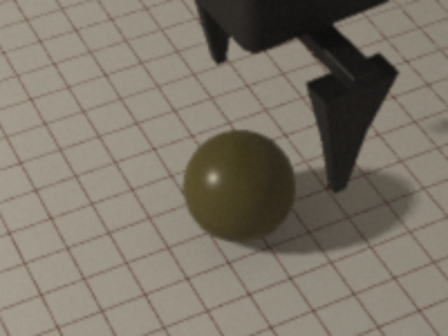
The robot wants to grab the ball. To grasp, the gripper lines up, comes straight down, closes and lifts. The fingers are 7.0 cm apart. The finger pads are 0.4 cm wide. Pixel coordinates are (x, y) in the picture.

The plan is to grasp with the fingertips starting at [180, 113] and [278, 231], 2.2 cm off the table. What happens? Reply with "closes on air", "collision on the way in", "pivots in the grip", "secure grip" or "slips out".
secure grip
